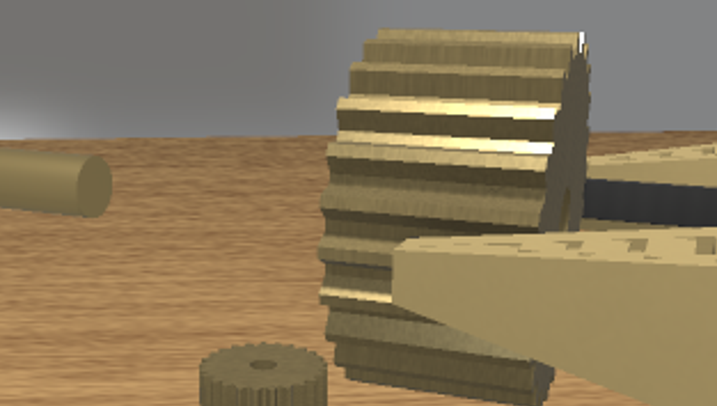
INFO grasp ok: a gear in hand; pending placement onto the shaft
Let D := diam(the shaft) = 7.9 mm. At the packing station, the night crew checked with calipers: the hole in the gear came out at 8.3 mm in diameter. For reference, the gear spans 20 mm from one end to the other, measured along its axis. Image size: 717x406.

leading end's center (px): (378, 208)
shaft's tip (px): (95, 187)
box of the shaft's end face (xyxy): [76, 155, 112, 218]
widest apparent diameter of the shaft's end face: 63 px
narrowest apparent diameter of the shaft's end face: 36 px
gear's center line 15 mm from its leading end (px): (513, 220)
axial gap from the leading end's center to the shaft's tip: 37.9 mm
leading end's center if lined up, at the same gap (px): (378, 215)
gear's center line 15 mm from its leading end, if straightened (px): (512, 221)
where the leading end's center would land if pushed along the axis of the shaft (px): (94, 181)
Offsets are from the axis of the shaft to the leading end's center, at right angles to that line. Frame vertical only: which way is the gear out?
Toward the top
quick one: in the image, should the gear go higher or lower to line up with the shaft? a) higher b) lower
b
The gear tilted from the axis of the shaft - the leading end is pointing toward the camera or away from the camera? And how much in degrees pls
2° toward
